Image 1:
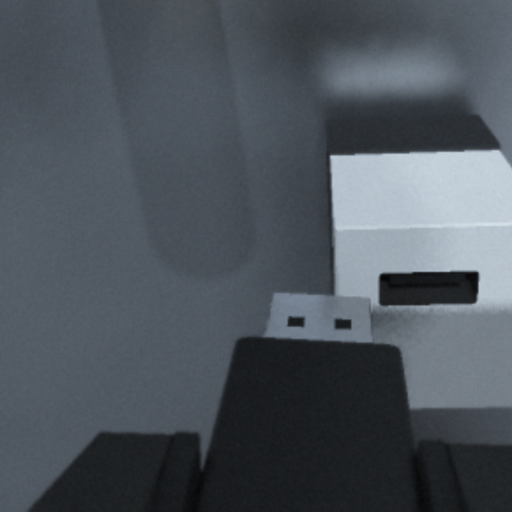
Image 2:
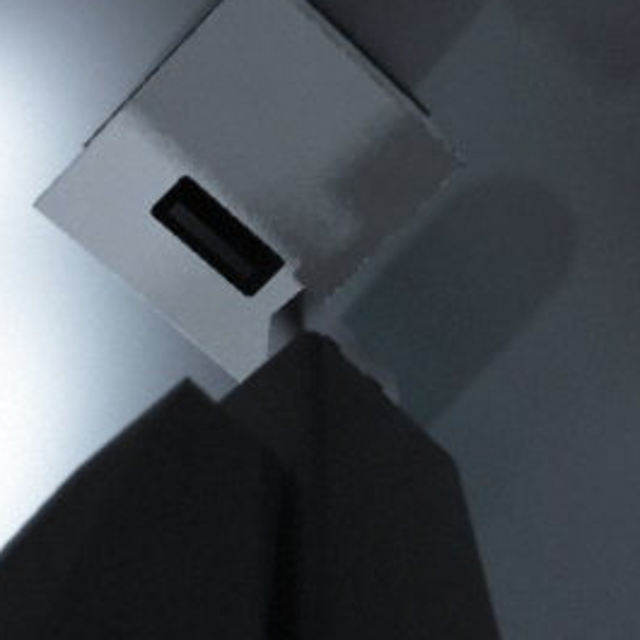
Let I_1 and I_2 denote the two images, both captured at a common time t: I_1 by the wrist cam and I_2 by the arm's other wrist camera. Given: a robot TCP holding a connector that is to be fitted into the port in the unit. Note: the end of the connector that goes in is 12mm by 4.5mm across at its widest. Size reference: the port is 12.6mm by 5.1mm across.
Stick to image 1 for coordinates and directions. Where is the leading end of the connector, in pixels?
(320, 309)
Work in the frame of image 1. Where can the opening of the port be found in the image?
(428, 288)
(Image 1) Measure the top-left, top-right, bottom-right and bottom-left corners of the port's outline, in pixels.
(378, 273), (479, 270), (477, 303), (378, 306)
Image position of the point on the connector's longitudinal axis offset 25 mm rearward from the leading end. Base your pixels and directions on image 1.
(310, 491)
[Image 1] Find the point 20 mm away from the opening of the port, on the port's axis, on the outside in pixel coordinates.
(466, 422)
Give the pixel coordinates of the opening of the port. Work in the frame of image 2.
(218, 237)
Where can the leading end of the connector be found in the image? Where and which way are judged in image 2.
(332, 343)
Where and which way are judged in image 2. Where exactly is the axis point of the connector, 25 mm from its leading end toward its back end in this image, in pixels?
(345, 580)
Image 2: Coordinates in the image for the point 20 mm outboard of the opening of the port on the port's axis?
(193, 345)
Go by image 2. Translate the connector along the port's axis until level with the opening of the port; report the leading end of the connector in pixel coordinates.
(330, 328)
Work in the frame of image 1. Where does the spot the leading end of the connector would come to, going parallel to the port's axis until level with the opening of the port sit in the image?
(320, 294)
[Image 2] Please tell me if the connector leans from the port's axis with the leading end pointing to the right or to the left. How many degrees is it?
right, 1°
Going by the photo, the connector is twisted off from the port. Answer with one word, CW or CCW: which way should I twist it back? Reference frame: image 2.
CCW
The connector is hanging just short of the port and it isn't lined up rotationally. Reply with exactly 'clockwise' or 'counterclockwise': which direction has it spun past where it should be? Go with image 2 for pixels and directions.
clockwise
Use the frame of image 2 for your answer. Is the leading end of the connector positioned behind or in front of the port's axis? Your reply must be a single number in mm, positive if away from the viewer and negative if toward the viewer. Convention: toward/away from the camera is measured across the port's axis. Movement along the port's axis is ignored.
+8.8
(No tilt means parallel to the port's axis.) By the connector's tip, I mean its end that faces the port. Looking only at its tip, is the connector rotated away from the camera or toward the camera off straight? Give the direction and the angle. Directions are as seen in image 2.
Toward the camera, 5°
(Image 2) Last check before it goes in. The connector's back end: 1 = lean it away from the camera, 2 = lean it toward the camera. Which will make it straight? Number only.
2
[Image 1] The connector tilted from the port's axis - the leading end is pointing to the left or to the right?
right
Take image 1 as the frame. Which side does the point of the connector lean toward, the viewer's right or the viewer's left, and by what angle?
The viewer's right, 2°
